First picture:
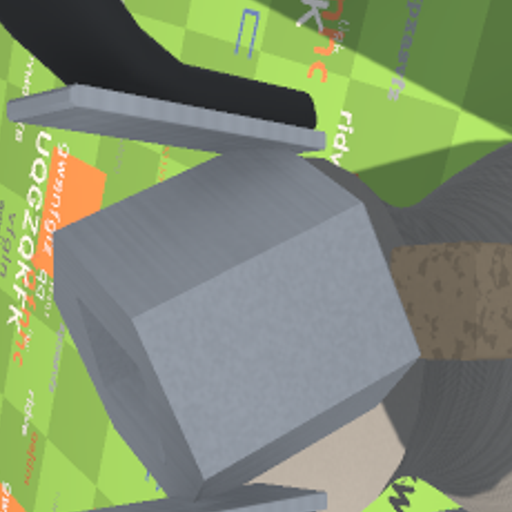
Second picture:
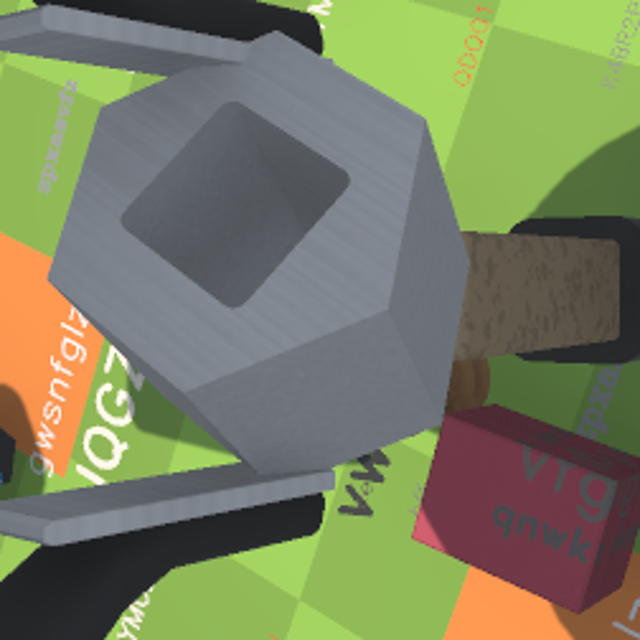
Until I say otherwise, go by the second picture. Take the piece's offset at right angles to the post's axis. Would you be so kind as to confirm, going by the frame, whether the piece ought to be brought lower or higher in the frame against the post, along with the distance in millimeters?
Higher, 3 mm
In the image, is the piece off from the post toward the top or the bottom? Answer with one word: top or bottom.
bottom
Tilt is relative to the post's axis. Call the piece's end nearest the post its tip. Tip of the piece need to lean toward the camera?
Yes
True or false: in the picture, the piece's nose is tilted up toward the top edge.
False
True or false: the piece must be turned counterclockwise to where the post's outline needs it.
True
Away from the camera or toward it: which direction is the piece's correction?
Toward the camera.
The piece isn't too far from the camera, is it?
Yes, it is.
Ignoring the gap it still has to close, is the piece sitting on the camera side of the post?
No
